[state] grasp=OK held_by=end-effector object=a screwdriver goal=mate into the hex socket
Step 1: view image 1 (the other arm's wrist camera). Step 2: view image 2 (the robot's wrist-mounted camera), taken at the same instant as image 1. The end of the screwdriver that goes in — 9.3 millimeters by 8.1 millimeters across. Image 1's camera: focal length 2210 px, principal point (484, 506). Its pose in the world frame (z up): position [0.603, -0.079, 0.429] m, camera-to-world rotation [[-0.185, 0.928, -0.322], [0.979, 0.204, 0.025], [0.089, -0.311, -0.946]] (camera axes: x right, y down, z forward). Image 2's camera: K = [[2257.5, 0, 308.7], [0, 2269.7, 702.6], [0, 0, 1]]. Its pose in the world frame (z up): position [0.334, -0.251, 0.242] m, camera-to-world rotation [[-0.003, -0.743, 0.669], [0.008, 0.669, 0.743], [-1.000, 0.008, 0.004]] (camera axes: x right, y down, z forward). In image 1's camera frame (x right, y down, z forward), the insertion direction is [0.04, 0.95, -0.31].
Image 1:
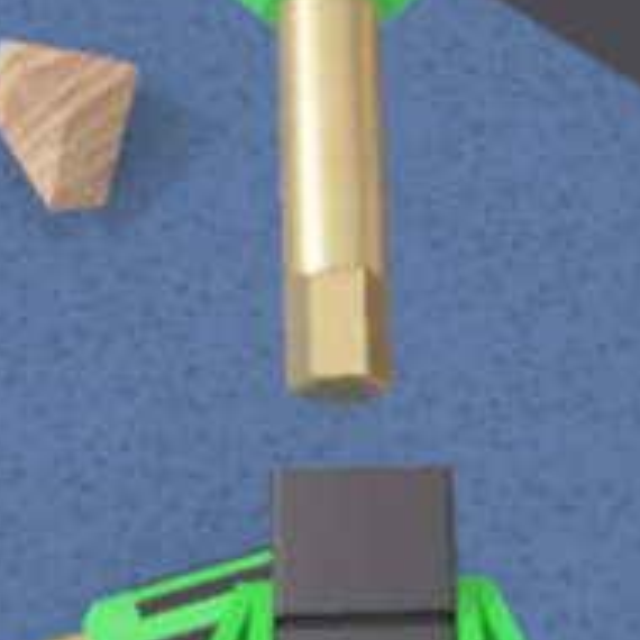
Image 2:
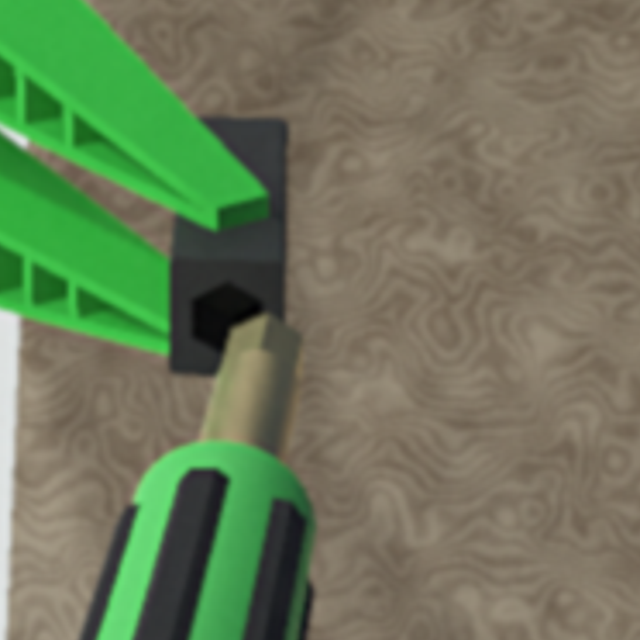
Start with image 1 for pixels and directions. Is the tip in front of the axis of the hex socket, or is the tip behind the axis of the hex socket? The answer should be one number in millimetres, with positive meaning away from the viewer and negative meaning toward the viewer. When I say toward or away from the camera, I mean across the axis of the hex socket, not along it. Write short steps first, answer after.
Image 1: tip at (340, 393), hex socket at (362, 493)
Image 2: tip at (268, 349), hex socket at (226, 319)
Let g be the gap along the axis, d the offset away from image 1's camera, and s the offset to the right in image 1
s ≈ -1.7 mm
In image 1 it looks 8.8 mm out along the axis: 0.95 g - 0.32 d = 8.8
In image 2 it looks 4.8 mm across the axis (right is positive): 1.0 d + 0.05 s = 4.8
Solving: g = 10.9 mm, d = 4.9 mm
=> 4.9

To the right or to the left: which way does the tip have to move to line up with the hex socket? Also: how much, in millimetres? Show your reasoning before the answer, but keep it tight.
Tip at (340, 393), hex socket at (362, 493)
Gap along the axis ≈ 11.0 mm
Pushed straight in, it lands at (342, 512)
Its miss has a component of 19.9 px to the left
Scale that way ≈ 11.75 px/mm
Offset = 19.9 / 11.75 = 1.7 mm
=> right, 1.7 mm

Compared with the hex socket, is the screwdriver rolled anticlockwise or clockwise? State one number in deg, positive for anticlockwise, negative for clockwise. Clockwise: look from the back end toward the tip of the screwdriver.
0

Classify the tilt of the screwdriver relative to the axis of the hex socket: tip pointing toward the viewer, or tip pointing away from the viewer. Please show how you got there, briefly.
Tip at (340, 393)
30 mm back along its center line: (330, 74)
If it were straight, that would be at (333, 89)
The difference has a component of 15.8 px toward the viewer
At about 5.41 px/mm, that's 15.8 / 5.41 = 2.9 mm
Its back end leans asin(2.9 / 30) = 6° that way, so its tip points away from the viewer
=> away

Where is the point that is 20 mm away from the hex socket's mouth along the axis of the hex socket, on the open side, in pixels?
(357, 275)

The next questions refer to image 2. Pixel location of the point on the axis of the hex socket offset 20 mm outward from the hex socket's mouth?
(221, 398)

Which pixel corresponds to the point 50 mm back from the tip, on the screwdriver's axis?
(210, 579)

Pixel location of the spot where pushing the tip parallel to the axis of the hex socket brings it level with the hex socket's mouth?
(269, 307)

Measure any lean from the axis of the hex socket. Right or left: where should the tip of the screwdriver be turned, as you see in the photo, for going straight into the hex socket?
left
